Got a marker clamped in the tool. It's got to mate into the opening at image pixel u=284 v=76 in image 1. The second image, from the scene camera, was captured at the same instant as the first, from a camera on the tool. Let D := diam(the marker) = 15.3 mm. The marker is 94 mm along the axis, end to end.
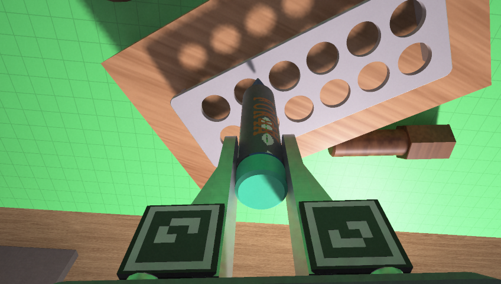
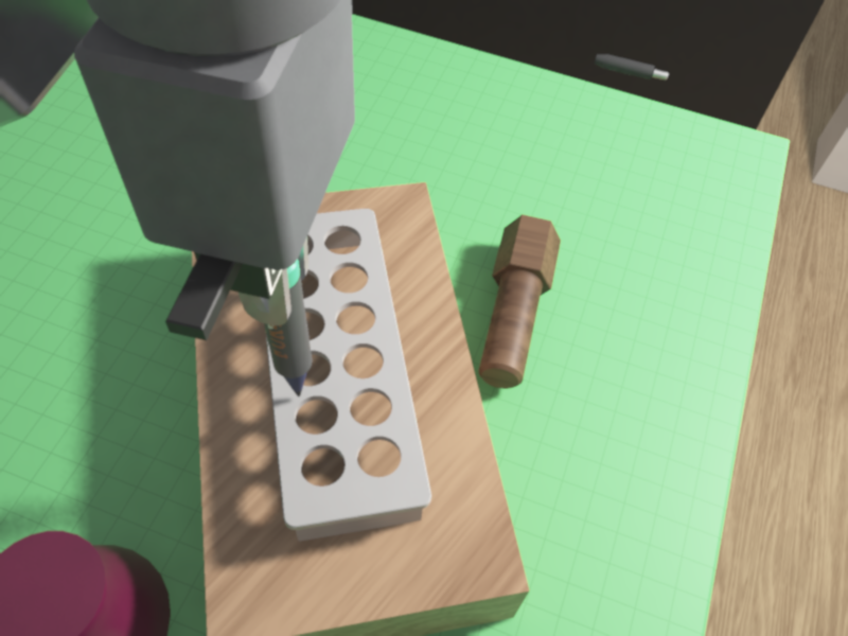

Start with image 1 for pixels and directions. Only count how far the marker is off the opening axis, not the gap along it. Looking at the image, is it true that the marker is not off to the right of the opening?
Yes
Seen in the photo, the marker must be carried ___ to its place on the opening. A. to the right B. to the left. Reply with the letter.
A
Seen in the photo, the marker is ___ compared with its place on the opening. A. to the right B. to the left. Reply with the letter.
B
